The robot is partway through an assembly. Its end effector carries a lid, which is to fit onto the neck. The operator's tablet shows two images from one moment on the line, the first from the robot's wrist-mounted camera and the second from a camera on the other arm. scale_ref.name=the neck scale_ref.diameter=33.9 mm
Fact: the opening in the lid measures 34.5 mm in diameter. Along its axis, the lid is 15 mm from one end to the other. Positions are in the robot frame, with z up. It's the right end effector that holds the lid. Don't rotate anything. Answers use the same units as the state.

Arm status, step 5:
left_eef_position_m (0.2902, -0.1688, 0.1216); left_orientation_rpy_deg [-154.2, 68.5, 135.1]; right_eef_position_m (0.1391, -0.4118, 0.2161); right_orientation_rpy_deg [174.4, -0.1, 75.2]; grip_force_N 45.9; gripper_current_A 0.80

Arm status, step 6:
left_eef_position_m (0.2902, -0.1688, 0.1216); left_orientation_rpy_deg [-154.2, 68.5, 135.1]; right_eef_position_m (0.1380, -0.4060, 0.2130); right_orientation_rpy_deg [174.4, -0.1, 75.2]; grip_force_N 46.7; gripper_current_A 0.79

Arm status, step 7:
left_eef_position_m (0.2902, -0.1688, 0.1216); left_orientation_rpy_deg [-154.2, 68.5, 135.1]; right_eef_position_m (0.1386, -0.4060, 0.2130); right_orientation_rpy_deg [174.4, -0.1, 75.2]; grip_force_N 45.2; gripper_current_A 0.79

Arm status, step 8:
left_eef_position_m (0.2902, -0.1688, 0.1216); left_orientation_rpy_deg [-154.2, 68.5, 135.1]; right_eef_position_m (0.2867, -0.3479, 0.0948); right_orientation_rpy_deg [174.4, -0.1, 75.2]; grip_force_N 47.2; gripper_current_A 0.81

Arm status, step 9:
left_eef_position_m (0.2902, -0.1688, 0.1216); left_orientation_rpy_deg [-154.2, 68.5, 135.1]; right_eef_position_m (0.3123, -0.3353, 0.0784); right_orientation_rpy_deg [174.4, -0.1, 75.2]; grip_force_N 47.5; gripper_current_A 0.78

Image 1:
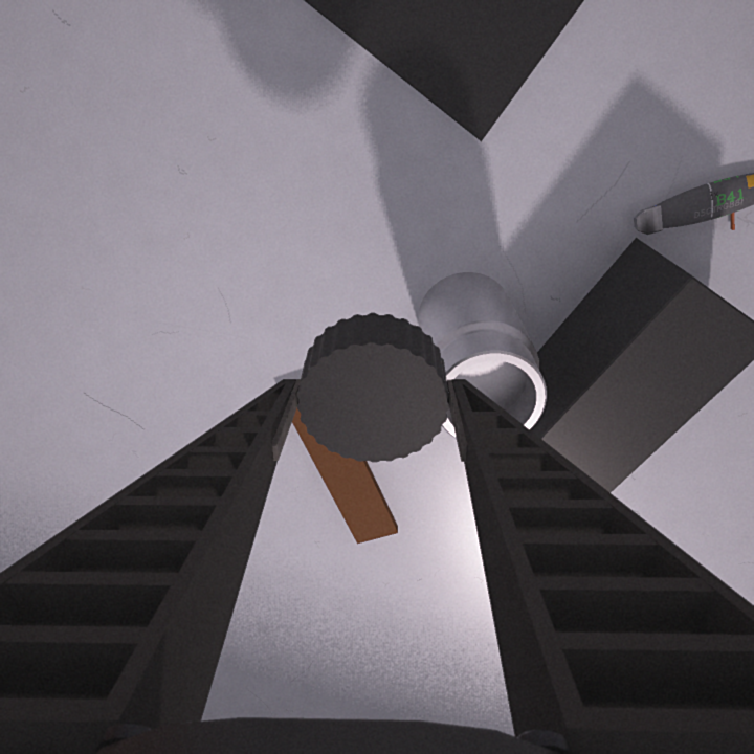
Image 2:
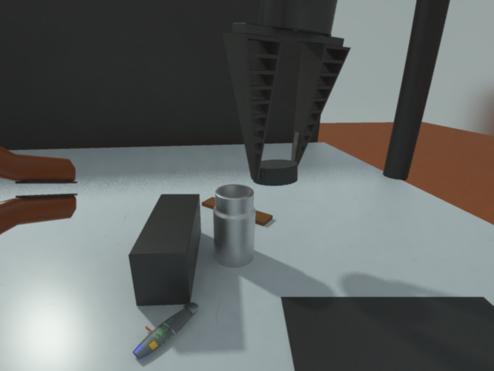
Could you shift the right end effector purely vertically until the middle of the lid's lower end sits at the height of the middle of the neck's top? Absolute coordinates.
(0.3123, -0.3353, 0.0711)
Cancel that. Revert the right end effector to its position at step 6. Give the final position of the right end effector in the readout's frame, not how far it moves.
(0.1380, -0.4060, 0.2130)
